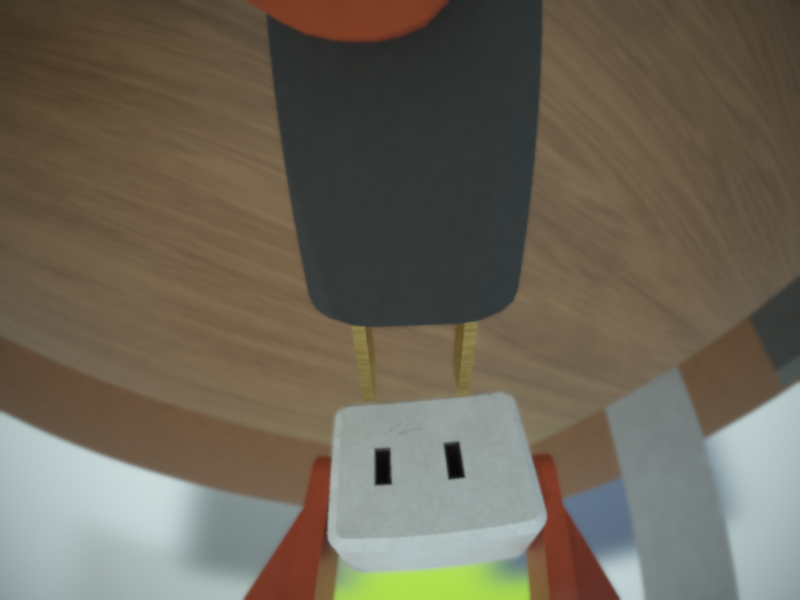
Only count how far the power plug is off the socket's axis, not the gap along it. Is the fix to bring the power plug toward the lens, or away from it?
Toward the lens, 2 mm.

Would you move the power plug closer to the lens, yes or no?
Yes

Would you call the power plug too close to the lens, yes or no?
No

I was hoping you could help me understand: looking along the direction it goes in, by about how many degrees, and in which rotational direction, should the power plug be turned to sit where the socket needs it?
1.9° counterclockwise

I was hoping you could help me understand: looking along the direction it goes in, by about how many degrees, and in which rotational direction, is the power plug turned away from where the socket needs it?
1.9° clockwise

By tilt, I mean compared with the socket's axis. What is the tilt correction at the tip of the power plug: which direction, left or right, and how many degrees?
Right, 2.1°
